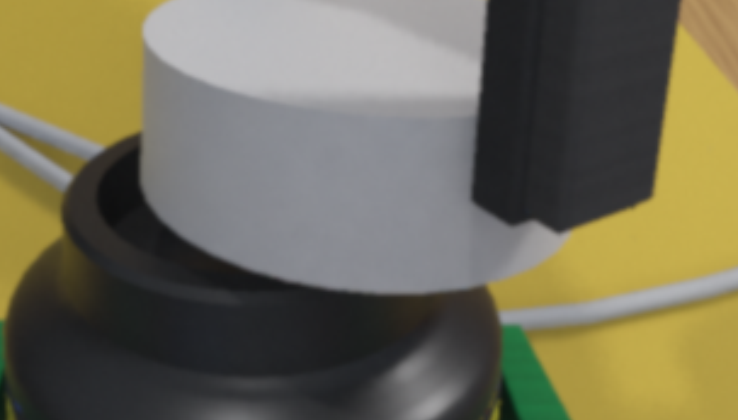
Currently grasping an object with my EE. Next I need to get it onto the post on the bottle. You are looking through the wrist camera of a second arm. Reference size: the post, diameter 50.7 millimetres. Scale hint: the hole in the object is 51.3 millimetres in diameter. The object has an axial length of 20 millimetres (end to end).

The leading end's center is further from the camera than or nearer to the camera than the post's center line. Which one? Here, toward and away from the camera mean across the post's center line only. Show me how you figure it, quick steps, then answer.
Leading end at [353, 177], post at [252, 186]
Gap along the axis ≈ 3.0 mm
Pushed straight on, it lands at [352, 198]
Its miss has a component of 8.5 px nearer to the camera
Scale that way ≈ 3.65 px/mm
Offset = 8.5 / 3.65 = 2.3 mm
So: Nearer
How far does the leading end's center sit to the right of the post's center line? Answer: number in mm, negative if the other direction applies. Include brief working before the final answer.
Leading end at [353, 177], post at [252, 186]
Gap along the axis ≈ 3.0 mm
Pushed straight on, it lands at [352, 198]
Its miss has a component of 100.2 px to the right
Scale that way ≈ 7.6 px/mm
Offset = 100.2 / 7.6 = 13.2 mm
So: 13.2
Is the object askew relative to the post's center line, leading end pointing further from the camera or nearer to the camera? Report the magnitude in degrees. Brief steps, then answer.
Leading end at [353, 177]
10 mm back along its center line: [359, 105]
If it were straight, that would be at [356, 106]
The difference has a component of 1.1 px further from the camera
At about 3.17 px/mm, that's 1.1 / 3.17 = 0.3 mm
Its back end leans asin(0.3 / 10) = 2° that way, so its leading end points nearer to the camera
So: 2° nearer
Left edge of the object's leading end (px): [143, 163]
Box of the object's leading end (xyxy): [141, 100, 573, 294]
